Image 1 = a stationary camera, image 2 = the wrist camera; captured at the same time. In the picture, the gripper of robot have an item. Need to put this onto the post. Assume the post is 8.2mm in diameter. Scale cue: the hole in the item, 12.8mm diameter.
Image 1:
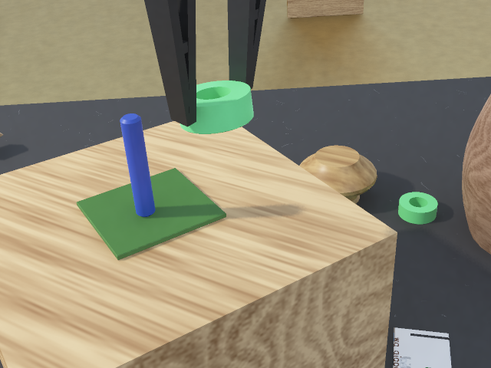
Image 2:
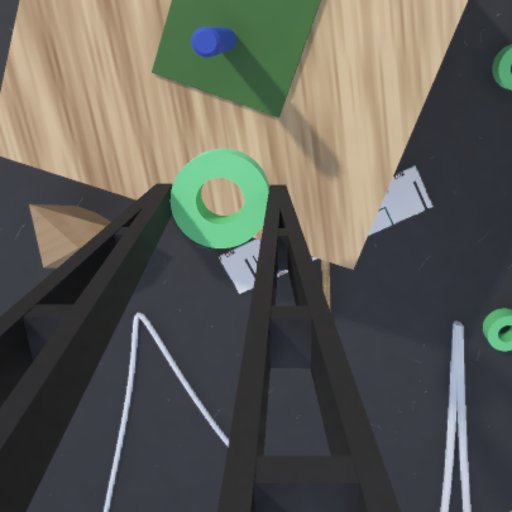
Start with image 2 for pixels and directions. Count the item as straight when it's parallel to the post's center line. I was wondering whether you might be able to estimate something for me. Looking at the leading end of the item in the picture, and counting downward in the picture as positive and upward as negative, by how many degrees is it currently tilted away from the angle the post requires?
+6°
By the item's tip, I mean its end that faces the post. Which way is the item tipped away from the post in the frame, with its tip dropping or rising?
dropping
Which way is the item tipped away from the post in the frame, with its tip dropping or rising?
dropping
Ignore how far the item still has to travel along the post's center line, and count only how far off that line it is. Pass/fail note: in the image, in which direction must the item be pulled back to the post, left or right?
Left
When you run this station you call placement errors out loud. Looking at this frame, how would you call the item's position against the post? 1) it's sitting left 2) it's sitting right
2
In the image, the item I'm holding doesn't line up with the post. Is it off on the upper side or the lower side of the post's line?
lower
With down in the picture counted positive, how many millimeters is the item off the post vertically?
41.6 mm
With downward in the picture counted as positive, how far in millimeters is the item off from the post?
+41.6 mm
